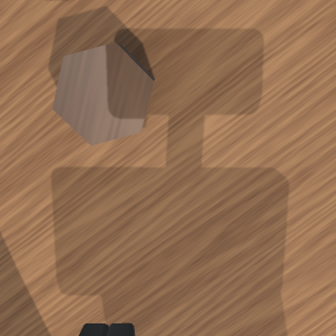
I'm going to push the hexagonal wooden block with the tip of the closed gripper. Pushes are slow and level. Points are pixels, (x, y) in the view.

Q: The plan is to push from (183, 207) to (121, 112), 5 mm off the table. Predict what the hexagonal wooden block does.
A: It slides along with almost no turn.
